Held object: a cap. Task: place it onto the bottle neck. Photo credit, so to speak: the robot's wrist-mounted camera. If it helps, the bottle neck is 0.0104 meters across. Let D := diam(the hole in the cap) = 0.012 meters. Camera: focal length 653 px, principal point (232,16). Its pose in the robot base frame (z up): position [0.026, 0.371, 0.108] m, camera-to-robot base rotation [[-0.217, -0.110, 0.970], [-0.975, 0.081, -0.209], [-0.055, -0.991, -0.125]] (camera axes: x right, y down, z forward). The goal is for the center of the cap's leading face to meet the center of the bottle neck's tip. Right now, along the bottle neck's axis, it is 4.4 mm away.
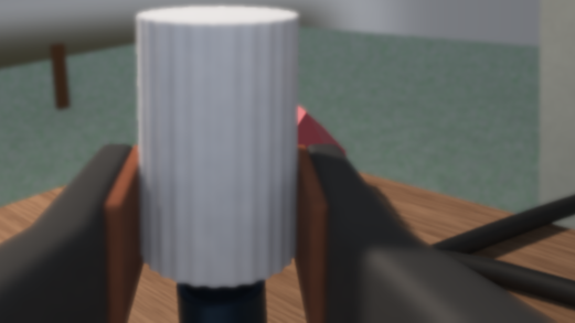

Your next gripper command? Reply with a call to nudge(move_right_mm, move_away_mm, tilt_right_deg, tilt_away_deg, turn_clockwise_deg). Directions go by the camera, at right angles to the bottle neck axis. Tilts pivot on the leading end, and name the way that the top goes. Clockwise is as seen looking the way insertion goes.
nudge(0.0, 0.2, -3, -1, 0)

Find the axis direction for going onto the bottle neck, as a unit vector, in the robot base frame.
[0.00, 0.00, -1.00]

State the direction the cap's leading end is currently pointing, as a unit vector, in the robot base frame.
[0.00, 0.06, -1.00]

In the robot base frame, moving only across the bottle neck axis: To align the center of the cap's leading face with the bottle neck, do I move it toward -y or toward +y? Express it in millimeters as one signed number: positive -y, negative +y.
0

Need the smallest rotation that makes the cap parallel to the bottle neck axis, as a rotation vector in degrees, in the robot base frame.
[-3, 0, 0]
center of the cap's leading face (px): (218,246)
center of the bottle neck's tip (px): (220,281)
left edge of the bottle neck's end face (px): (176,284)
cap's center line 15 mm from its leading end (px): (218,120)
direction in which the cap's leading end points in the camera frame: [0.00, 0.99, 0.11]
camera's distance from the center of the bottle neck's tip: 8.2 cm
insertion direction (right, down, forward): [0.06, 0.99, 0.13]
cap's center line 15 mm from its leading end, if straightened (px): (210,121)
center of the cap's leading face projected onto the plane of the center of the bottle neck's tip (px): (220,282)
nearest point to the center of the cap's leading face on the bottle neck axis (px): (218,245)
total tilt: 3°
